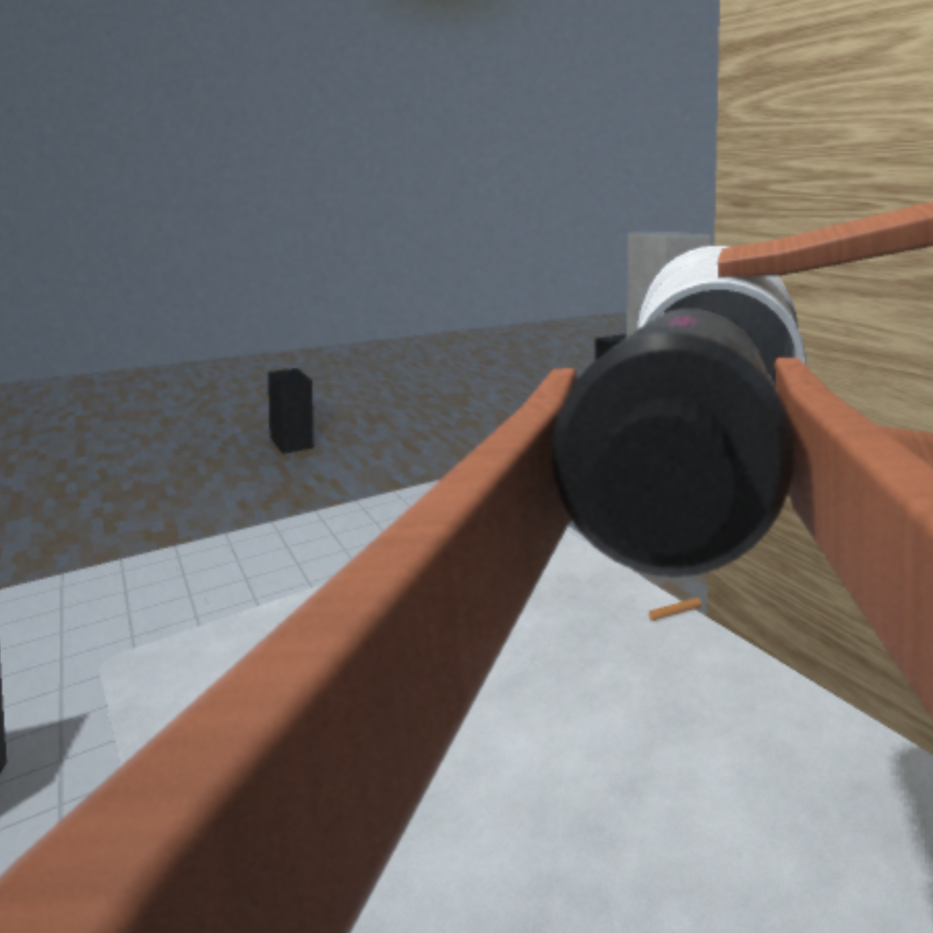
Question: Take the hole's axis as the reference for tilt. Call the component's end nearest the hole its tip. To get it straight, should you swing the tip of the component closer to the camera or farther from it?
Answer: closer

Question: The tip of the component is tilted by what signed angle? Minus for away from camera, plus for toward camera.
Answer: -11°

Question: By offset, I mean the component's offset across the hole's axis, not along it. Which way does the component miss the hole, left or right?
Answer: left

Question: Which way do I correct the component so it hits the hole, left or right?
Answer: right

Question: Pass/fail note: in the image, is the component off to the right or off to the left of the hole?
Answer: Off to the left
